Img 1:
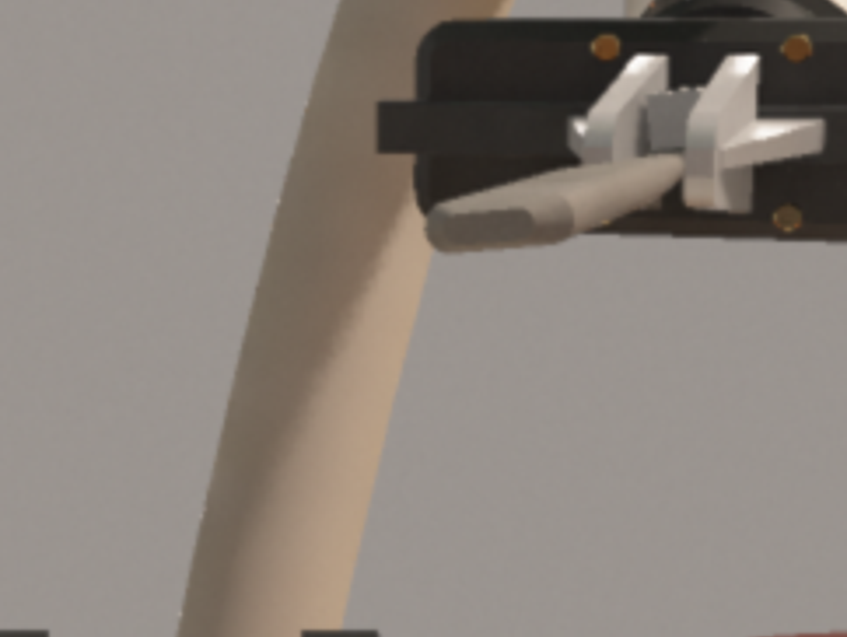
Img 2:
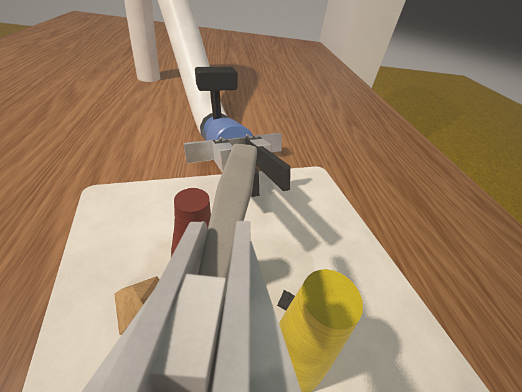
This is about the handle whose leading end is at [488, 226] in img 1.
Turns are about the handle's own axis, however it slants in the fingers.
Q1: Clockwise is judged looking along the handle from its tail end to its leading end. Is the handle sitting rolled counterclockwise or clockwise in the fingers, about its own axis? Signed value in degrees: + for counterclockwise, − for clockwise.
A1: -7.2
